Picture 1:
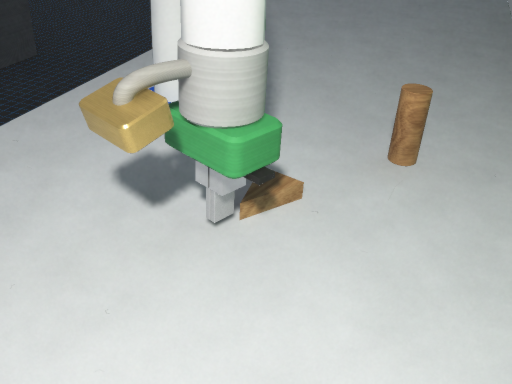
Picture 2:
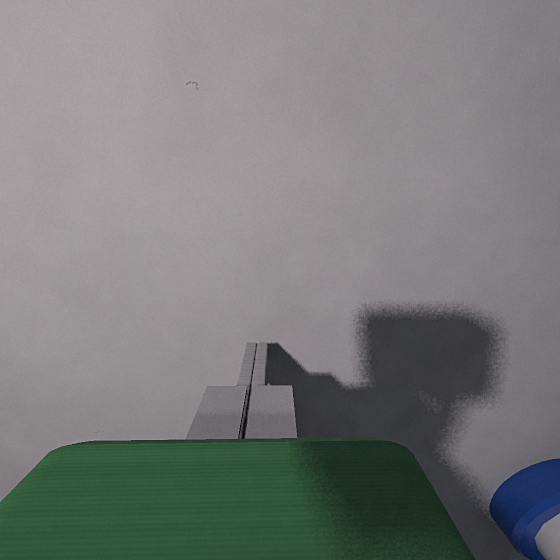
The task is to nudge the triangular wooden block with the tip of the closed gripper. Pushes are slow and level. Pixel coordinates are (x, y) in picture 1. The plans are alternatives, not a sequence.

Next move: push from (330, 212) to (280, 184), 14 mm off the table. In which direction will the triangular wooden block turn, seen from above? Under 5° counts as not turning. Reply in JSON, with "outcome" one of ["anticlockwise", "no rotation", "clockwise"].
{"outcome": "anticlockwise"}

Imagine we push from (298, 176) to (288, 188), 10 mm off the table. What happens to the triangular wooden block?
It slides, and turns clockwise by about 20° (seen from above).

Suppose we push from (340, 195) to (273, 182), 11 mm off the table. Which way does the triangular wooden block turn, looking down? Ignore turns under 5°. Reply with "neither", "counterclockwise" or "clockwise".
counterclockwise
